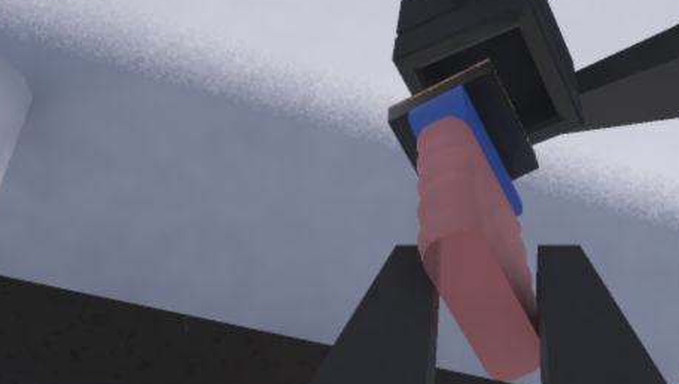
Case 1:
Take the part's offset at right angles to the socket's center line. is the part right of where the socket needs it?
no

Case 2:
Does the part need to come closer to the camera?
Yes.

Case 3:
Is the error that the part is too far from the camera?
Yes

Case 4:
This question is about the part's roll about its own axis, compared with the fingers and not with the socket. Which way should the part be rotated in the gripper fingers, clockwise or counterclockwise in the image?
Clockwise

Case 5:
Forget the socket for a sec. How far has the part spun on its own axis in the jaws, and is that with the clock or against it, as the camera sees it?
26 degrees against the clock

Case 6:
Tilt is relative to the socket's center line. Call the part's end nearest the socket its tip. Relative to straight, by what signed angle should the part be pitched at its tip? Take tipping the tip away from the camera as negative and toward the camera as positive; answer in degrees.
+9°

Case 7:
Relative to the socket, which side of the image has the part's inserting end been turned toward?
Left

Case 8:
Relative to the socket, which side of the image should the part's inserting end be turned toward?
Right

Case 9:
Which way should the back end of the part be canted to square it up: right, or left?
It should be canted left.
